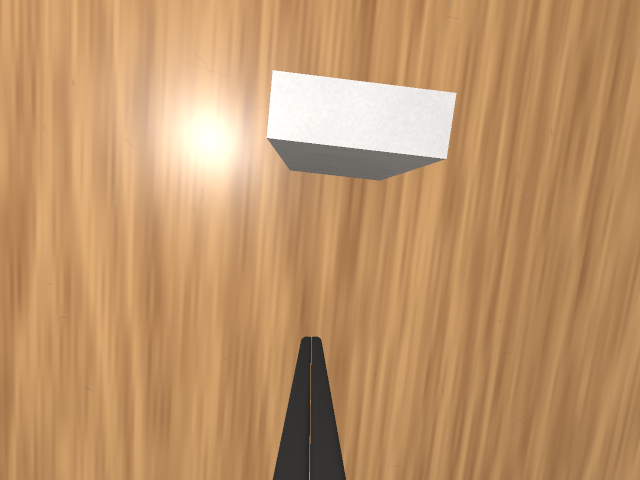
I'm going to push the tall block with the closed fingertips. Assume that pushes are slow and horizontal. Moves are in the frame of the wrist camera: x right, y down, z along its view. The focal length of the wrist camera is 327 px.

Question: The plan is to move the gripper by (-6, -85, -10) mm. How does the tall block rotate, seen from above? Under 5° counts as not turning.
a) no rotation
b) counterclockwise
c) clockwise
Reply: c

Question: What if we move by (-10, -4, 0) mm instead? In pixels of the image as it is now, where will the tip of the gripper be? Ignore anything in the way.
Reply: (286, 331)
